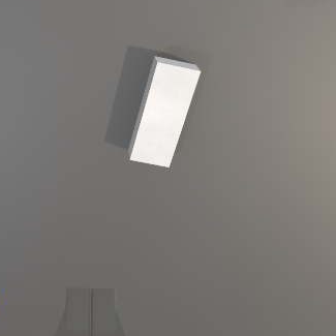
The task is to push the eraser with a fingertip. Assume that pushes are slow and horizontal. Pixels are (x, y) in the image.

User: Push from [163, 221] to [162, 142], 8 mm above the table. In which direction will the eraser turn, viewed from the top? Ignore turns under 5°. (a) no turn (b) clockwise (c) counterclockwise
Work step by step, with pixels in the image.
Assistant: In the image, it goes mostly up.
The center of mass is at [161, 113].
The push's line passes through the center of mass.
Pushing up, through the center of mass, slides it with almost no turn.
Answer: a
